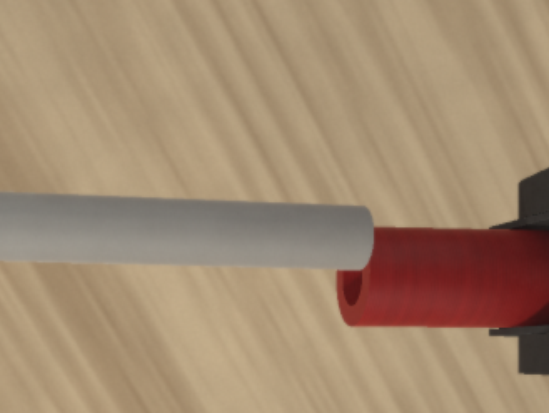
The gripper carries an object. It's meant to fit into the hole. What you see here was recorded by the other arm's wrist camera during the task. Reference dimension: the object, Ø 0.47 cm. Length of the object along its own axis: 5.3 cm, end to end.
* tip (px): (360, 238)
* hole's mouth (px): (352, 276)
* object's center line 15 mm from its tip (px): (158, 231)
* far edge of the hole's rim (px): (342, 275)
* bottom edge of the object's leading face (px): (358, 270)
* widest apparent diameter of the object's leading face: 64 px
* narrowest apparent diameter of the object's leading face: 26 px
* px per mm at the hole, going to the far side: 3.8
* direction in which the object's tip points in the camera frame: [0.98, 0.01, 0.17]
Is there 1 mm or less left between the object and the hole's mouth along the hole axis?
no
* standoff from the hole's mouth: 4 mm
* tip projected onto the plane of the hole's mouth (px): (410, 239)
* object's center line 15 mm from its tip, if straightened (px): (156, 233)
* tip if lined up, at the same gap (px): (310, 276)
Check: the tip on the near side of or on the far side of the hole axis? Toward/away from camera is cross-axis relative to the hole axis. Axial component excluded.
near side
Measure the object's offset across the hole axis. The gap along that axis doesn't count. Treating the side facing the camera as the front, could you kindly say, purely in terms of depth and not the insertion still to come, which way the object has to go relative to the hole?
Toward the back
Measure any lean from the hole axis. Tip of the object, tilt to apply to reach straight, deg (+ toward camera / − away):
4°
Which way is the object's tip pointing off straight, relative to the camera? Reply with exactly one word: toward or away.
away
